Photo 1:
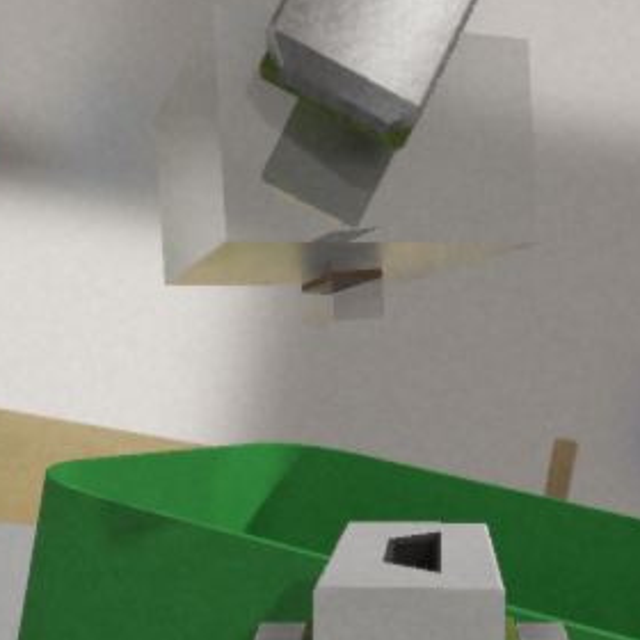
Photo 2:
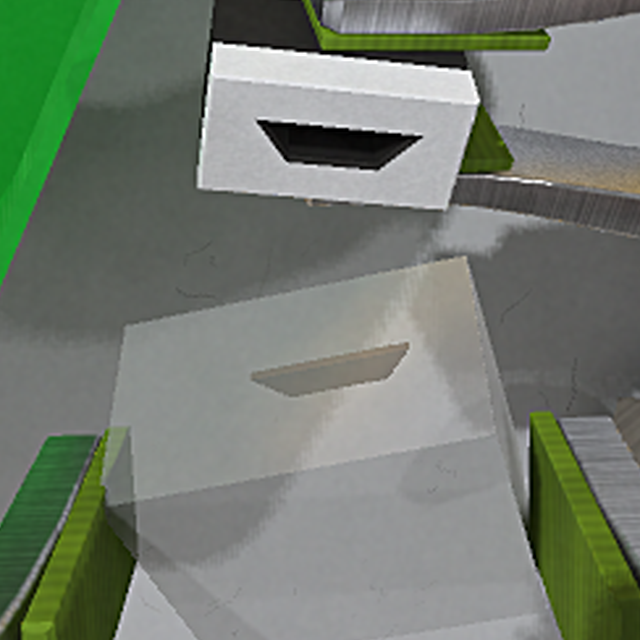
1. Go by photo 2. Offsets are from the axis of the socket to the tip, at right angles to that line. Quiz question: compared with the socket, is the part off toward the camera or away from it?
Away from it

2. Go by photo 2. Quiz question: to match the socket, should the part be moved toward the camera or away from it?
Toward it

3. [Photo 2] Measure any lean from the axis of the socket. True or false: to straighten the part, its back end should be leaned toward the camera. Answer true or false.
true

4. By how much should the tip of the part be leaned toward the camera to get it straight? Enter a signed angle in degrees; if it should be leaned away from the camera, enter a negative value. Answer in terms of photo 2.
-2.8°

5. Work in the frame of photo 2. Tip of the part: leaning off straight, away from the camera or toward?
Toward

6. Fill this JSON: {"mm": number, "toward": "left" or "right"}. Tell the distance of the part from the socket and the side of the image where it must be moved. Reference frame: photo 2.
{"mm": 2.8, "toward": "right"}

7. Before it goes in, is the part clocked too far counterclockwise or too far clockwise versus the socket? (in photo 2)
counterclockwise

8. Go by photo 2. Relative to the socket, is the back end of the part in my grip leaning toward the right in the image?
No
